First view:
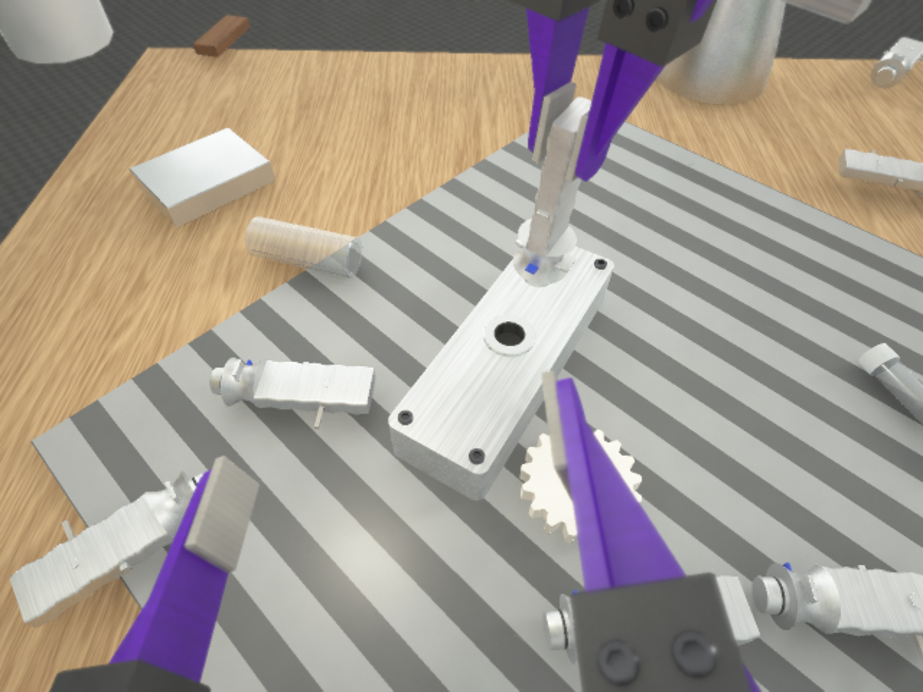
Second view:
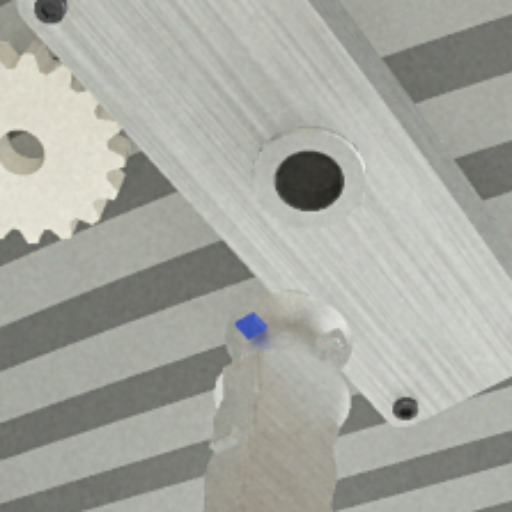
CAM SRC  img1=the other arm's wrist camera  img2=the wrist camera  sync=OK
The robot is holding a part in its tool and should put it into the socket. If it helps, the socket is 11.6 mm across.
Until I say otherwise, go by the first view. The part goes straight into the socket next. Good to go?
No. Tilt the part's back end 3° left, pivoting on its tip. Move the part 7.3 mm left and 2.7 mm closer to the camera. Then push it straight in.
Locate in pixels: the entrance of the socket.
[509, 333]
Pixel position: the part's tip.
[537, 277]
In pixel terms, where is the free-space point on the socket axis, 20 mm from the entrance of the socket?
[513, 299]
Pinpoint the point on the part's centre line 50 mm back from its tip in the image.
[567, 153]
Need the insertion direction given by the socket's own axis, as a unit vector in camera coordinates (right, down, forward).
[-0.01, 0.61, 0.79]
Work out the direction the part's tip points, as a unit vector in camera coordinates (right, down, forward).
[-0.07, 0.61, 0.79]
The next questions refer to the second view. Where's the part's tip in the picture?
[291, 315]
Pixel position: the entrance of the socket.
[309, 181]
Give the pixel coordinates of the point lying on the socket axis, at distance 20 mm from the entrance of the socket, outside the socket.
[304, 240]
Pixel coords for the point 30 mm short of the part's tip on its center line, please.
[276, 458]
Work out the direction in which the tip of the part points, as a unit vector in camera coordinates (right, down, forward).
[0.00, -0.71, 0.70]
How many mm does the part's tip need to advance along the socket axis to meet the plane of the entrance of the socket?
30.3 mm
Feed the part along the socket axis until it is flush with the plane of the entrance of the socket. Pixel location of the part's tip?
[300, 217]
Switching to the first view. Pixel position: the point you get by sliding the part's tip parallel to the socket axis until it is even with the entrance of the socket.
[528, 331]
